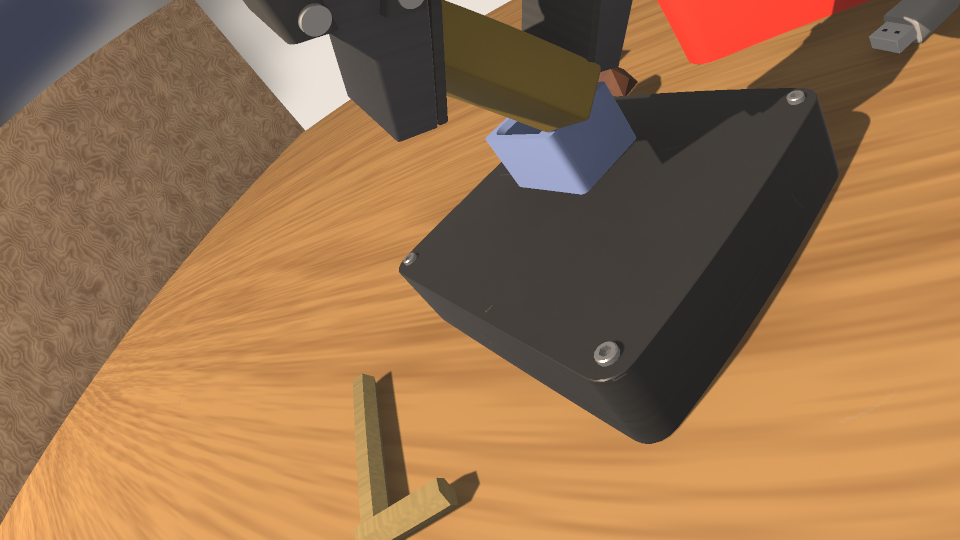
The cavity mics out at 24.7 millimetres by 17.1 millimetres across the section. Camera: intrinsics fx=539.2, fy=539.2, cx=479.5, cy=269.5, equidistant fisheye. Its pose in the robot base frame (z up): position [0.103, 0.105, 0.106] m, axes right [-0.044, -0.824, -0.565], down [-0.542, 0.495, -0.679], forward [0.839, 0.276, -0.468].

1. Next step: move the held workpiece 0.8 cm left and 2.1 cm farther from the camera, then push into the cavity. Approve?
No. Tilt the held workpiece's tail end 32.4° right and 7.6° farther from the camera, pivoting on its tip. Then make that move, and guide it straight in.
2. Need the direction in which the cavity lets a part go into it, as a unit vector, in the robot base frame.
[0.00, 0.00, -1.00]
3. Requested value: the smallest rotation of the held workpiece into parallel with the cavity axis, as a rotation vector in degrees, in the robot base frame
[33, 7, 0]
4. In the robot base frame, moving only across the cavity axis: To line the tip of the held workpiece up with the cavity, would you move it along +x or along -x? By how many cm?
2.1 cm +x
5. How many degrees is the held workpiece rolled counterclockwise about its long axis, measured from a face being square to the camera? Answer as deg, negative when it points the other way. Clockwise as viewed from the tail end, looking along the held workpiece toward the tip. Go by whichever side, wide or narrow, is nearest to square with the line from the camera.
20.7
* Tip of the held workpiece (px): (573, 101)
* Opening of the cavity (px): (541, 111)
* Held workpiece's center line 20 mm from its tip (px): (494, 69)
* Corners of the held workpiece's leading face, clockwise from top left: (559, 85), (601, 67), (589, 119), (548, 131)
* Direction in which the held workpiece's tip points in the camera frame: [0.91, 0.24, 0.34]
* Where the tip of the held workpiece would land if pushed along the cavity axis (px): (584, 118)
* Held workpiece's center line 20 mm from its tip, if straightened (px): (526, 29)
